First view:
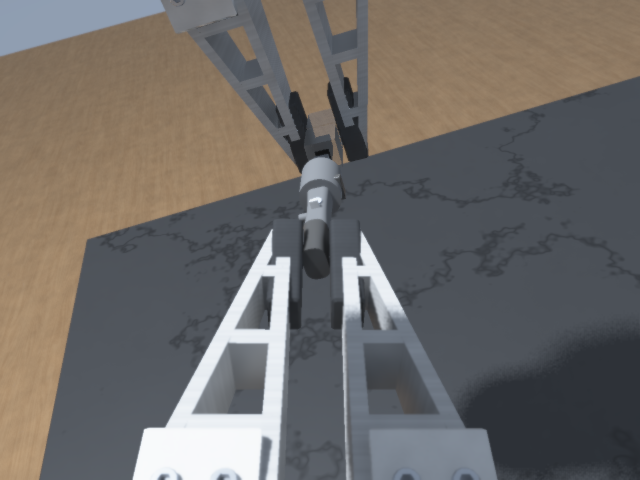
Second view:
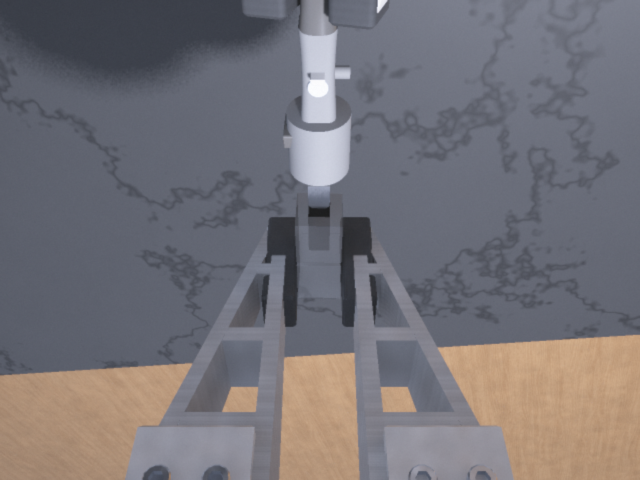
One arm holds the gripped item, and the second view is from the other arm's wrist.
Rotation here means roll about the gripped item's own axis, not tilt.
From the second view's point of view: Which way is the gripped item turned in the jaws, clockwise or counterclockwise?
counterclockwise

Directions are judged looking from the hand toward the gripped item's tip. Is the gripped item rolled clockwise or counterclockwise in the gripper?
counterclockwise

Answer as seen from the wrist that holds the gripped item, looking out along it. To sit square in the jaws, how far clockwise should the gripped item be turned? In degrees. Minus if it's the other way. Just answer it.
16
